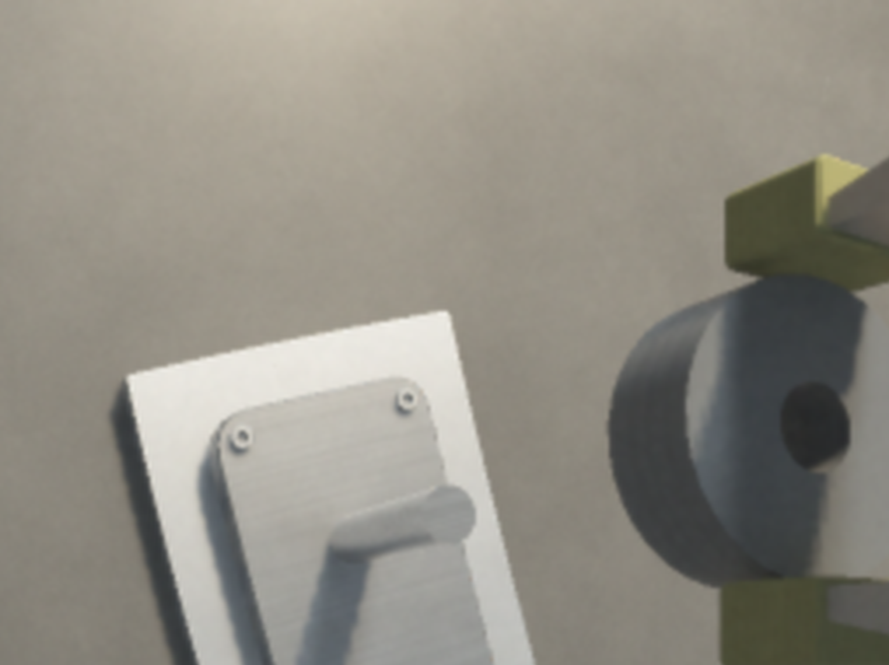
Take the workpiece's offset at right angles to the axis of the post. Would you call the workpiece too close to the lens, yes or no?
No
